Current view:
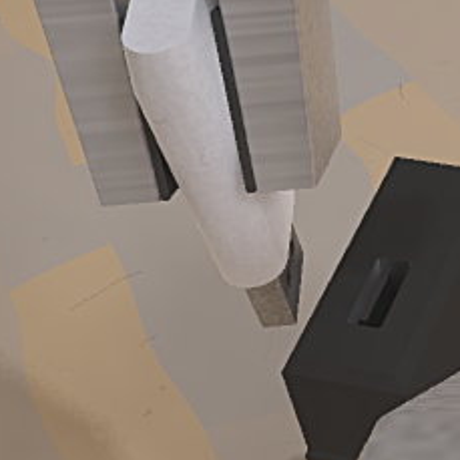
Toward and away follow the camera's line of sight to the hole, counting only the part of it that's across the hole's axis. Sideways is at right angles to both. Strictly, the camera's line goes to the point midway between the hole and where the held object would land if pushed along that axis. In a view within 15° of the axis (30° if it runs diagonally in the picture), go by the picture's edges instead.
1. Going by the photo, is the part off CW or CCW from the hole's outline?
It's off 18° CCW.

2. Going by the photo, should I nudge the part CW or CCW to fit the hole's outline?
Nudge it 18° CW.

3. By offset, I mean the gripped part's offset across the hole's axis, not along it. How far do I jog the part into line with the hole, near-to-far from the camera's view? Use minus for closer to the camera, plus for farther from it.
+4.0 mm

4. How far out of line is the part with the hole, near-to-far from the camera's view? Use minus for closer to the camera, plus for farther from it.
-4.0 mm

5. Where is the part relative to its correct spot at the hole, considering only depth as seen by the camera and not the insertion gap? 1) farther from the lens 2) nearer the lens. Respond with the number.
2

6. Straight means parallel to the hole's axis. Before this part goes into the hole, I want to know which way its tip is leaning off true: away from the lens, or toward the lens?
Away from the lens

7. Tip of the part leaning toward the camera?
No

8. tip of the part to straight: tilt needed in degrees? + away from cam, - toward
-4°

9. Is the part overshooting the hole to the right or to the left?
left

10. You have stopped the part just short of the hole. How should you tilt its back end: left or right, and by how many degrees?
Right, 3°
